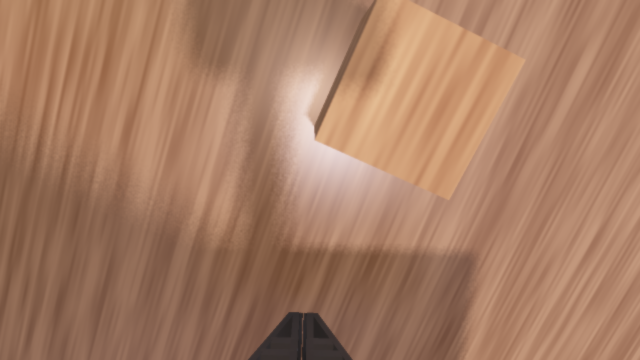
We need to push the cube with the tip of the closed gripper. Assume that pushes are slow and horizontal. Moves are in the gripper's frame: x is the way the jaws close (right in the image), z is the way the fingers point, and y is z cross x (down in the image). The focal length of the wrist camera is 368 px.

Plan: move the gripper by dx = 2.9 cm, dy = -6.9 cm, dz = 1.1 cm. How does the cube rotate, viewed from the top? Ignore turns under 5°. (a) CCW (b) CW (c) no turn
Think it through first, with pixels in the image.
The push goes from (302, 323) to (405, 123).
In the image, it goes mostly up.
The center of mass is at (399, 99). Projected to the push's height, it's at (394, 99).
The push's line passes right of the center of mass.
Pushing up, right of the center of mass, turns it counterclockwise.
Answer: a

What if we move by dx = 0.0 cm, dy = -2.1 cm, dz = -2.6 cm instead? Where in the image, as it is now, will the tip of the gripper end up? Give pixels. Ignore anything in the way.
(302, 336)

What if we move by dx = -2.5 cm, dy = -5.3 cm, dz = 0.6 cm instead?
(226, 171)

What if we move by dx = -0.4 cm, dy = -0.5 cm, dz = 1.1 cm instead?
(293, 290)
